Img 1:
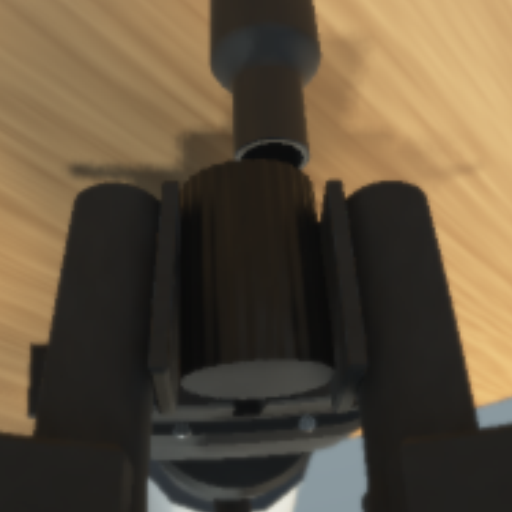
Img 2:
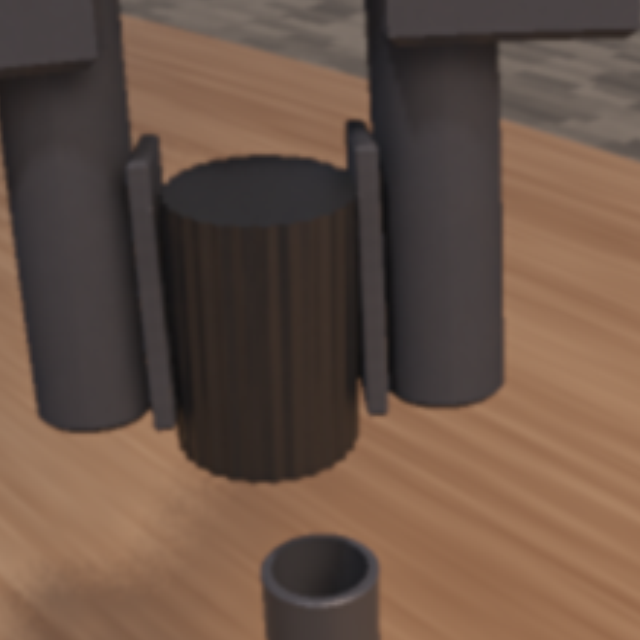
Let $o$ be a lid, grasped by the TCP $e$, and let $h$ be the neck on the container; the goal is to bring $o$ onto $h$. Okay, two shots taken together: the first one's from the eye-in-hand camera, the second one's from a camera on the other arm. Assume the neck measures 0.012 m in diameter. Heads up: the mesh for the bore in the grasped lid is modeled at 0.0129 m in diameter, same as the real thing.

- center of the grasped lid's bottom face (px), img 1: [246, 195]
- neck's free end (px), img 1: [271, 160]
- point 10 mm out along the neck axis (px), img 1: [275, 215]
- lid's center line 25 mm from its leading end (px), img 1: [257, 369]
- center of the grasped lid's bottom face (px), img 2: [267, 433]
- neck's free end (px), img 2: [319, 567]
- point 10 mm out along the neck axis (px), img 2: [316, 484]
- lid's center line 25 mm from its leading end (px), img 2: [259, 202]
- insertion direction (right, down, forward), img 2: [0.05, 0.86, 0.51]
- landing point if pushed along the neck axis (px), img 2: [273, 522]
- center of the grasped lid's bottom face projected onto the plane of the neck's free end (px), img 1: [244, 130]
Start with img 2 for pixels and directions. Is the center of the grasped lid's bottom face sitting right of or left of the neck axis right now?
left
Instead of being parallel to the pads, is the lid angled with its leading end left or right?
left
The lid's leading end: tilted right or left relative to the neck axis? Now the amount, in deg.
left, 1°
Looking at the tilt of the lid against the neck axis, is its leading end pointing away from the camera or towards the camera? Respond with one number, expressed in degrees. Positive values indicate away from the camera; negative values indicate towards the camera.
0
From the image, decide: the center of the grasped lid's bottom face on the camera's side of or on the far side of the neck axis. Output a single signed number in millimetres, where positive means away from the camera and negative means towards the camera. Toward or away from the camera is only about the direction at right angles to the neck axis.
8.2
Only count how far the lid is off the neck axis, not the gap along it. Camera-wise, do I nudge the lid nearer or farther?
nearer
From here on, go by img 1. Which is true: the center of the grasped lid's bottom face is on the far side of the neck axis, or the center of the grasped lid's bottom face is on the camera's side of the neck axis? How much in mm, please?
camera's side, 8.5 mm
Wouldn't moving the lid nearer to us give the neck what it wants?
No
